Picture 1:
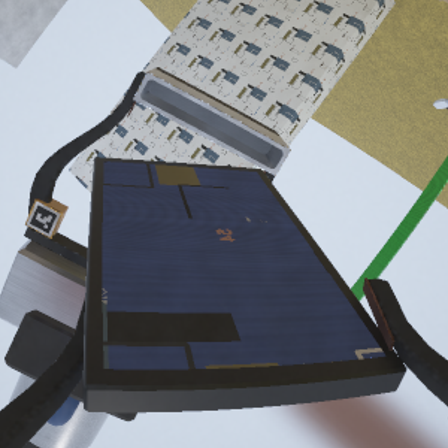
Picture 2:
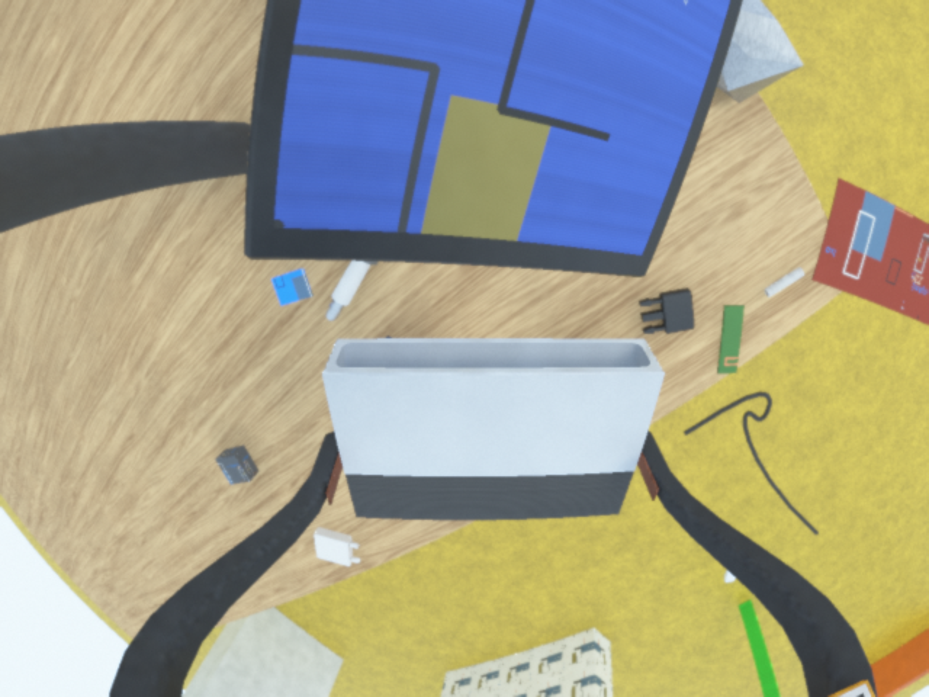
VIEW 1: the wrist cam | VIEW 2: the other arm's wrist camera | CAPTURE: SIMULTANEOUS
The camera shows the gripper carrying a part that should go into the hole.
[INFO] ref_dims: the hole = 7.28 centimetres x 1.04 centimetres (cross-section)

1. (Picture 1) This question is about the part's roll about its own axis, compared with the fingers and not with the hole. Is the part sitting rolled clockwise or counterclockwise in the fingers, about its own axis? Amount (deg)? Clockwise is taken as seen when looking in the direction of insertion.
10.1 degrees clockwise

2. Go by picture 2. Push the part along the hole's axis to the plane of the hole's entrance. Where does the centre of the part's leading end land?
[472, 409]

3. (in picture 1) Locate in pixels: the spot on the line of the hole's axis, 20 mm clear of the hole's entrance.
[213, 132]

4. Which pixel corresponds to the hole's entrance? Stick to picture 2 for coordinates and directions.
[495, 354]

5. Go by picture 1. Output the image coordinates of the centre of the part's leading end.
[179, 171]

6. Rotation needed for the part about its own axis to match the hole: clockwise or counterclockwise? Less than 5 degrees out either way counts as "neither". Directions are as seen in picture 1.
clockwise

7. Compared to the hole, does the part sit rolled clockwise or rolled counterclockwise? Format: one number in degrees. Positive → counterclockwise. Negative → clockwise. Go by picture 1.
20.9

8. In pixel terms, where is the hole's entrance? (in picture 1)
[213, 124]

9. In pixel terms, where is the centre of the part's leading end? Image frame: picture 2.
[474, 256]

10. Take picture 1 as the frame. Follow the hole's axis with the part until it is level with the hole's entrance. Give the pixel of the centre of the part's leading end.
[183, 154]

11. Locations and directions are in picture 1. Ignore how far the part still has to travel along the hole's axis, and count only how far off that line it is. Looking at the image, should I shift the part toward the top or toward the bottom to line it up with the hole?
Shift it toward the top of the image.

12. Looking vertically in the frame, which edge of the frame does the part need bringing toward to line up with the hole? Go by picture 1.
The top edge

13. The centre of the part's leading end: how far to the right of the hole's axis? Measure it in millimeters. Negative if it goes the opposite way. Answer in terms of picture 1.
-14.2

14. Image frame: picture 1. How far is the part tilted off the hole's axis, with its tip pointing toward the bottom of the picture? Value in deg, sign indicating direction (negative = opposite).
-7.7

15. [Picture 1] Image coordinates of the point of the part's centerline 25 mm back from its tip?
[188, 196]

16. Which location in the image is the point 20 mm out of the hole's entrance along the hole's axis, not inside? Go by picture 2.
[498, 273]

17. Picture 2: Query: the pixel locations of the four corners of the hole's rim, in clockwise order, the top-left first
[343, 342], [639, 342], [653, 366], [333, 367]

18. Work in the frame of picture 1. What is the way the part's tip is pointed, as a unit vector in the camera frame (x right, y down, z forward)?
[-0.19, -0.42, 0.89]

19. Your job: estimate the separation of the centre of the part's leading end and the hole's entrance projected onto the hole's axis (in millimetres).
31.3
